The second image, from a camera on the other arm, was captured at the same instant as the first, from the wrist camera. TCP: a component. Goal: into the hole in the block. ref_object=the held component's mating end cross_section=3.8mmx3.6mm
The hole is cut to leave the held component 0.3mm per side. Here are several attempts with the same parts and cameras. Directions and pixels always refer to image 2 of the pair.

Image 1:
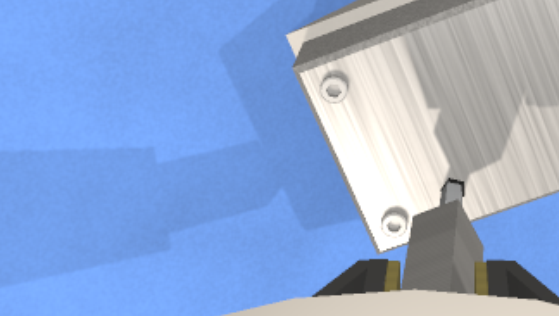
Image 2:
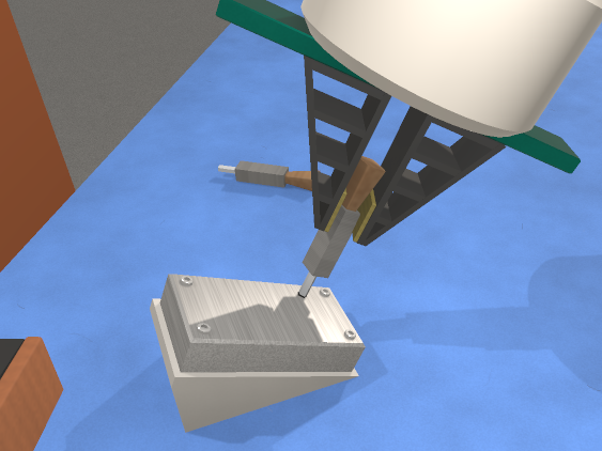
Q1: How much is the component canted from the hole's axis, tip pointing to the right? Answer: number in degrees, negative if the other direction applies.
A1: -3
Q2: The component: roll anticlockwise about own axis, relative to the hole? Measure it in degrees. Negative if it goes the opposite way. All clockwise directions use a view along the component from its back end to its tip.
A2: 4
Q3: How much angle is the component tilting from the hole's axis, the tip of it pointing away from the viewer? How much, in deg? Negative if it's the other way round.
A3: -6
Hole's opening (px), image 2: [301, 294]
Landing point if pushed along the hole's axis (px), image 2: [302, 294]
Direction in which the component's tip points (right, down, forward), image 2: [-0.44, 0.78, 0.44]

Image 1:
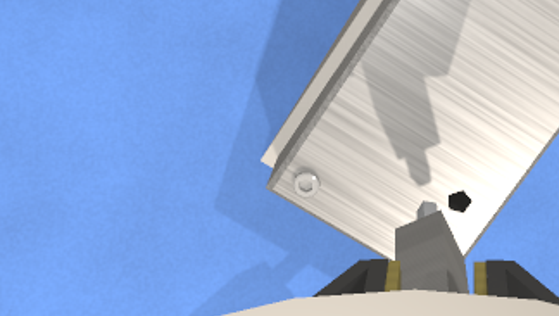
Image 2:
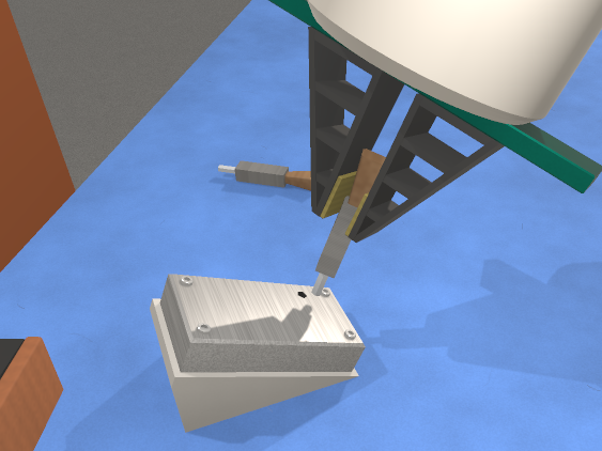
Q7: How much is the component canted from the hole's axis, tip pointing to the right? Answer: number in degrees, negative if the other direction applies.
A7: 1
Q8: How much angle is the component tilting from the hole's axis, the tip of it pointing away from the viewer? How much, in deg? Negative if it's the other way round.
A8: -1
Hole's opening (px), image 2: [301, 294]
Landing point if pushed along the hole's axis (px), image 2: [311, 302]
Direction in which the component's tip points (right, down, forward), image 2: [-0.36, 0.78, 0.51]

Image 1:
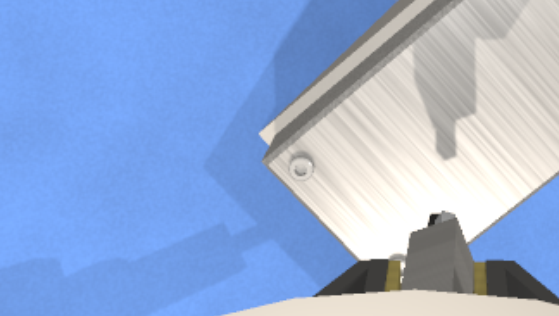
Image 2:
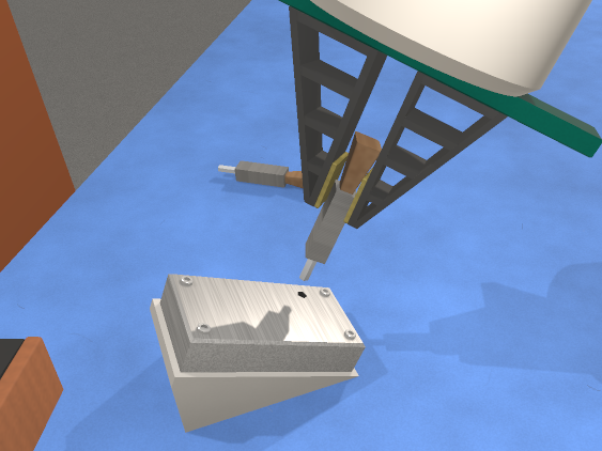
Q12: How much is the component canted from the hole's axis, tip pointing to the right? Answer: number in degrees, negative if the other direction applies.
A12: -1
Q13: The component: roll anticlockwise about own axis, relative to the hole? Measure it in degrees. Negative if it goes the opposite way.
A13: -20
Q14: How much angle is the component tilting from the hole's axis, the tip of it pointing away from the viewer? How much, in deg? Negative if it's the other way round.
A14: 2
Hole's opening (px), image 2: [301, 294]
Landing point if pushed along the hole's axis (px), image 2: [294, 298]
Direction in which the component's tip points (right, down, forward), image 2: [-0.40, 0.73, 0.55]
